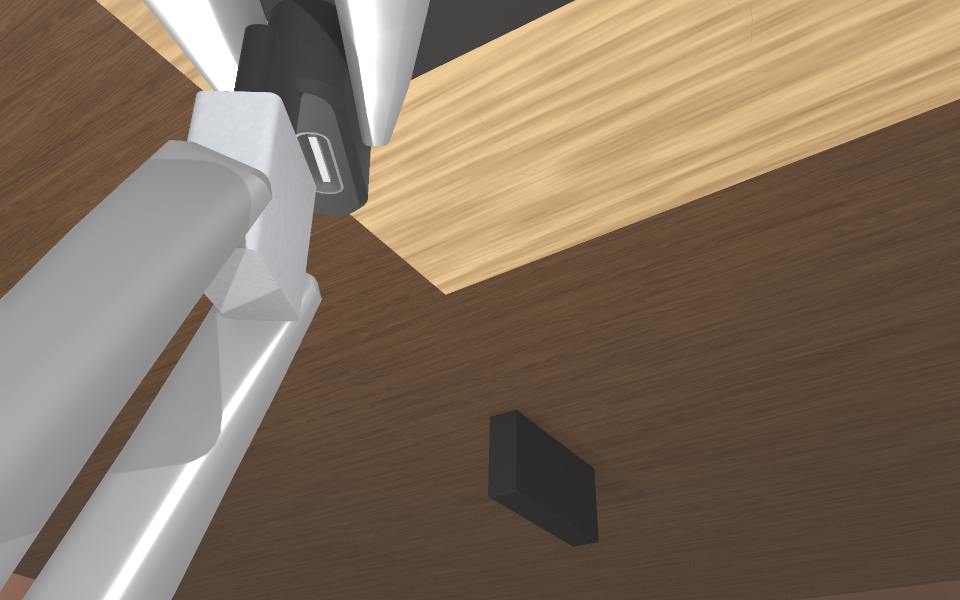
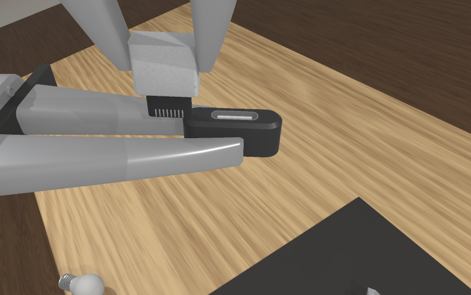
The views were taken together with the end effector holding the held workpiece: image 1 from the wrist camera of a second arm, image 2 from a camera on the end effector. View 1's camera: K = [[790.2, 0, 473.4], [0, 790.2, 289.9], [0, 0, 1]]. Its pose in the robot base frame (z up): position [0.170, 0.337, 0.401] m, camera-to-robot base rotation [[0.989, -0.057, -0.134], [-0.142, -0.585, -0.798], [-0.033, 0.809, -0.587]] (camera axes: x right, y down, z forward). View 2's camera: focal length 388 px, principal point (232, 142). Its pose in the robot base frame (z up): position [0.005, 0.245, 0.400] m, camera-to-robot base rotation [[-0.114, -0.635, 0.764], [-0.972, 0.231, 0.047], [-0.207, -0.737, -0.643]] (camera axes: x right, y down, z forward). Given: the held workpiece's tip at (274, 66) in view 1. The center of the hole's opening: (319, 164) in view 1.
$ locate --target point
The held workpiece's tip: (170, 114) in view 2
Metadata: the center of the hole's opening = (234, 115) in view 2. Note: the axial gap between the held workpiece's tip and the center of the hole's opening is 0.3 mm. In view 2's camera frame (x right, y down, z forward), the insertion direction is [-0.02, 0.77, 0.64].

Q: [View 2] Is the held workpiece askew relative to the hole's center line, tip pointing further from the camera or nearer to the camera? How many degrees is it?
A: 2° further
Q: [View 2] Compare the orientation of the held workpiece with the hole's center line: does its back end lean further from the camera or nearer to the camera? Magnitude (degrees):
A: 2° nearer
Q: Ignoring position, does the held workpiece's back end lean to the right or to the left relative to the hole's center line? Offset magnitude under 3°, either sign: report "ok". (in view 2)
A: ok
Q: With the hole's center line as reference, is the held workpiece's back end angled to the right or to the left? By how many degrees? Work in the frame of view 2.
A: 1° right
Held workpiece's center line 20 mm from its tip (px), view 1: (253, 197)
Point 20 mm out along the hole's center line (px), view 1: (309, 276)
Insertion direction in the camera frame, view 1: [0.00, -0.92, 0.39]
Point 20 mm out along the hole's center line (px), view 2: (236, 70)
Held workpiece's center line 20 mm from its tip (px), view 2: (166, 70)
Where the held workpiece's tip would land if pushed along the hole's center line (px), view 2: (170, 115)
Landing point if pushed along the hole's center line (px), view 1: (275, 64)
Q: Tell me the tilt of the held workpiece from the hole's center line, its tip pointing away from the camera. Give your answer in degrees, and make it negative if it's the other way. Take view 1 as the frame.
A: -1
